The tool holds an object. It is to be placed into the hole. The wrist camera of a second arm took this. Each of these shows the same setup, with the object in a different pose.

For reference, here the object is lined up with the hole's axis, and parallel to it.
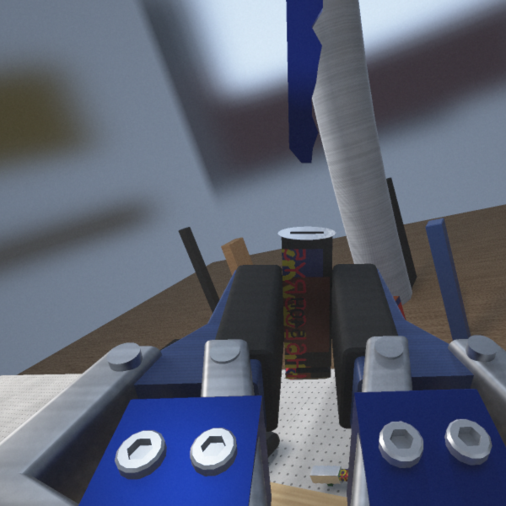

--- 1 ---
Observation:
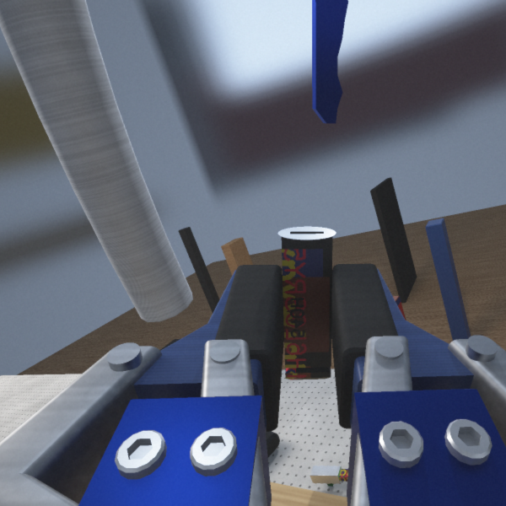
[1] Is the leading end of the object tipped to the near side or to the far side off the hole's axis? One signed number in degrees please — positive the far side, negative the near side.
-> 7

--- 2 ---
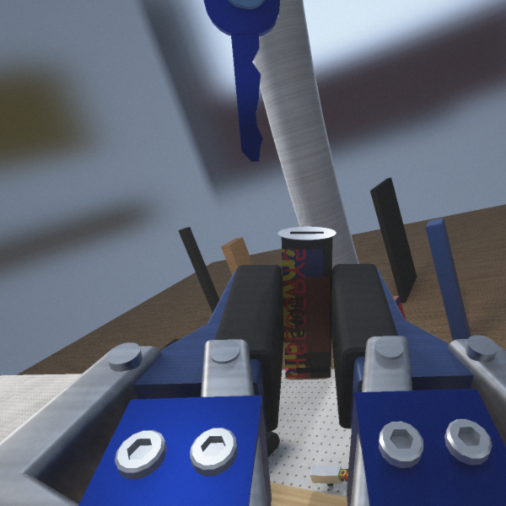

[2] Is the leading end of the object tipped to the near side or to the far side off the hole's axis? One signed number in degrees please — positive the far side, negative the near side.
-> 0

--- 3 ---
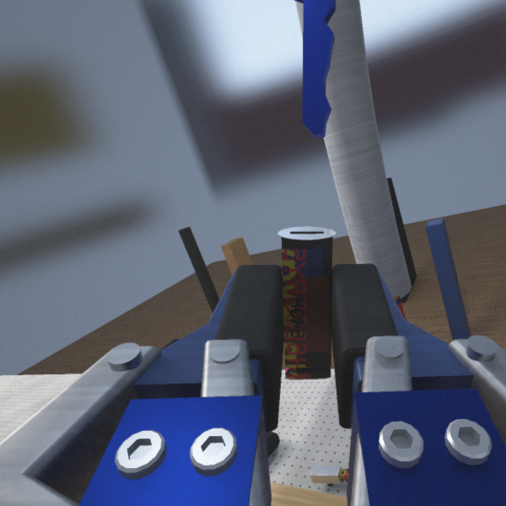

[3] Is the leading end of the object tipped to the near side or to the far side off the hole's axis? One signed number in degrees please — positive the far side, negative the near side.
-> -20

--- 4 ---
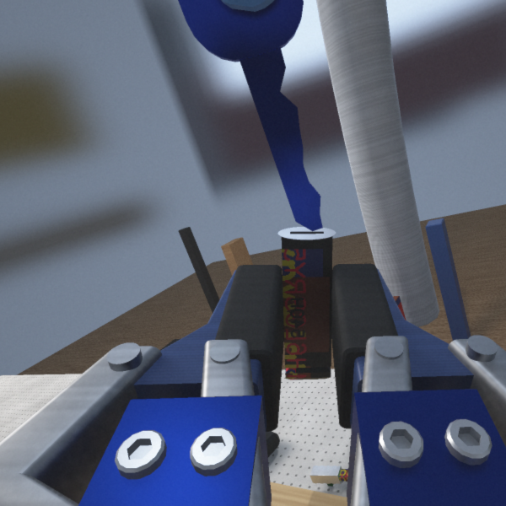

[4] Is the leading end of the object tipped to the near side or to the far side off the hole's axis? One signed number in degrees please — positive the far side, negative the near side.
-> 6

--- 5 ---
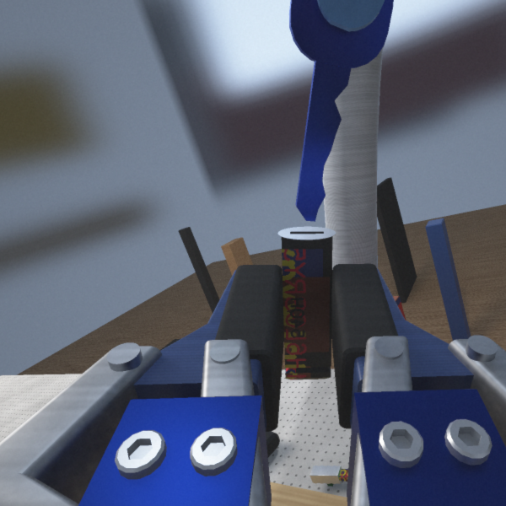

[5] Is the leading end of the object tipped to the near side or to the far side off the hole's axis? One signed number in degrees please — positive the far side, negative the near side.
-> 6
